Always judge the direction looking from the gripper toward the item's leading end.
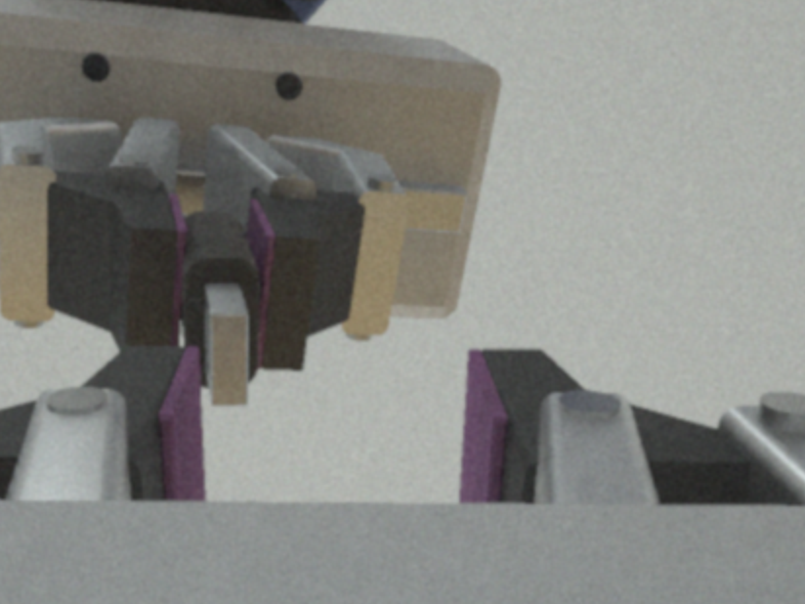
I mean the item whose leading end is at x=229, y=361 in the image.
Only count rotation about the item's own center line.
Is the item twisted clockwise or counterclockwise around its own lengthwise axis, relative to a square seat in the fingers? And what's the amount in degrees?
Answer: Clockwise, 5°
